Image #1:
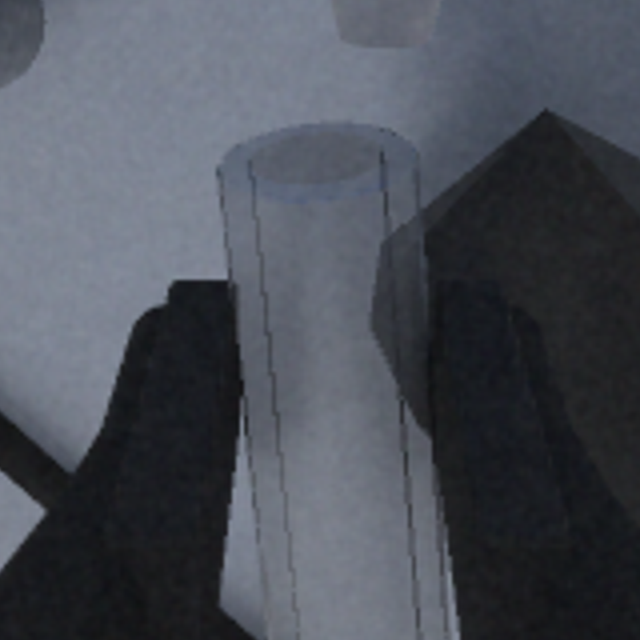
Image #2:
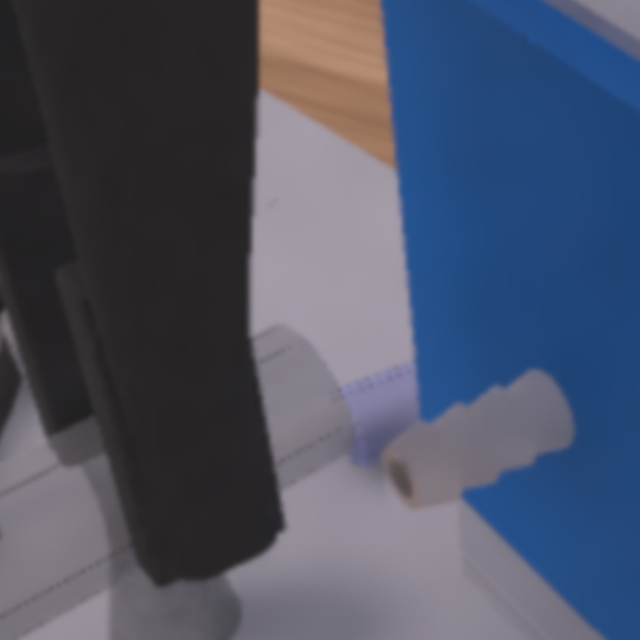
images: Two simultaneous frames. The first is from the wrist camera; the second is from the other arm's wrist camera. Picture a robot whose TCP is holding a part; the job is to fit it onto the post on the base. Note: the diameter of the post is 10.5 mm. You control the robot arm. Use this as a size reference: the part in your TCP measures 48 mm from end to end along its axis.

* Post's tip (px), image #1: x=385, y=36
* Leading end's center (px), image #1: x=316, y=157
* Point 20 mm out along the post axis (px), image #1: x=383, y=247
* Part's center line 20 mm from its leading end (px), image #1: x=336, y=379
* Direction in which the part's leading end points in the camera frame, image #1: [-0.08, -0.97, -0.24]
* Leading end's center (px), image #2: x=311, y=389
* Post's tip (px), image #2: x=400, y=478
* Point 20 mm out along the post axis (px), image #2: x=246, y=551
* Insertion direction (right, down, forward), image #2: [0.78, -0.41, 0.47]
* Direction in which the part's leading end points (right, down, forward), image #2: [0.73, -0.48, 0.49]
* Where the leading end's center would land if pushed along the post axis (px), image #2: x=363, y=367
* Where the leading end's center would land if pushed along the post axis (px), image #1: x=316, y=77
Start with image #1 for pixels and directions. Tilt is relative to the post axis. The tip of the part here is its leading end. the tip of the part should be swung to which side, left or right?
right
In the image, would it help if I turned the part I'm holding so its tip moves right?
Yes
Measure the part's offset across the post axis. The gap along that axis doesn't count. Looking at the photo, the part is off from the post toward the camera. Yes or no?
Yes
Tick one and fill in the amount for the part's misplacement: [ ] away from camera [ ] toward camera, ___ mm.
Toward camera, 13 mm
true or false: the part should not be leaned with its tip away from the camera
false
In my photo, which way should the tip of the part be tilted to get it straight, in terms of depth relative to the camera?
Away from the camera
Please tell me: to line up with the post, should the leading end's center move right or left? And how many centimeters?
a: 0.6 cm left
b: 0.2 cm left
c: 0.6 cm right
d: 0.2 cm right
c
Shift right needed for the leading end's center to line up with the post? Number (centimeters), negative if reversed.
0.6
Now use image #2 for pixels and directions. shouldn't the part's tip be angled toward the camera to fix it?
yes
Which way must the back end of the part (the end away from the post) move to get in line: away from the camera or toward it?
Away from the camera
